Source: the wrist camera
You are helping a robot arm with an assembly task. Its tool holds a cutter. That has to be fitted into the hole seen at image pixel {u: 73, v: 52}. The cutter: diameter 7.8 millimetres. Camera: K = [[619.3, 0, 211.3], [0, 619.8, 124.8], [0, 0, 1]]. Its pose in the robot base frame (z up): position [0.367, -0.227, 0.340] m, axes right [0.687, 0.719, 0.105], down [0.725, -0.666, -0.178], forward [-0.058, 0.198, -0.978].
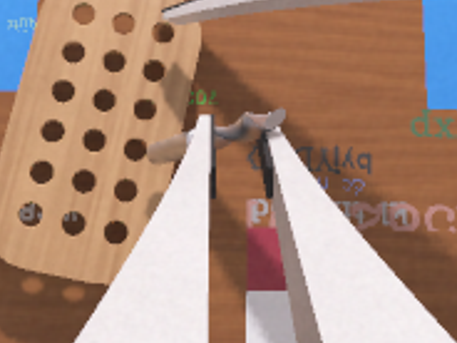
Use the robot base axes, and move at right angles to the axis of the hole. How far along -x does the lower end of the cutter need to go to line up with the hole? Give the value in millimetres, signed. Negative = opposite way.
49.4

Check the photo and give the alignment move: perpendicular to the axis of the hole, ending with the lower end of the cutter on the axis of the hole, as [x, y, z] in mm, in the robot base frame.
[-49.4, 4.6, 0.0]

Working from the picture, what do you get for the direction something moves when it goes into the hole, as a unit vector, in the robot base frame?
[0.00, 0.00, -1.00]

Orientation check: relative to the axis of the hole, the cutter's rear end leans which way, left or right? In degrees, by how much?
right, 22°

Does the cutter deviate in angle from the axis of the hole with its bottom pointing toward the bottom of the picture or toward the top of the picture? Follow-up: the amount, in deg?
0°

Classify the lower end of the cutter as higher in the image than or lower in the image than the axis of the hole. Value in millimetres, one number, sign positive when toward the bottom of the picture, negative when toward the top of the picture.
38.9

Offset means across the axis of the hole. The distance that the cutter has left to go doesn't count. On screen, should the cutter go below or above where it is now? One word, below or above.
above

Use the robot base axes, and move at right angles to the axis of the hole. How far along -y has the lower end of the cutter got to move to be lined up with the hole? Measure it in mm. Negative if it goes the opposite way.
-4.6

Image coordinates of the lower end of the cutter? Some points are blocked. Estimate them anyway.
[156, 154]

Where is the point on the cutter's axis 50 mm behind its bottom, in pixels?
[226, 133]

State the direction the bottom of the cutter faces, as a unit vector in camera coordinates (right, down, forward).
[-0.47, 0.16, 0.87]

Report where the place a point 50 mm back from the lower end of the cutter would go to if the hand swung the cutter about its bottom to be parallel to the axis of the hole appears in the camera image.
[159, 129]

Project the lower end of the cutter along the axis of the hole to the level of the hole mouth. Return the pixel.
[155, 158]
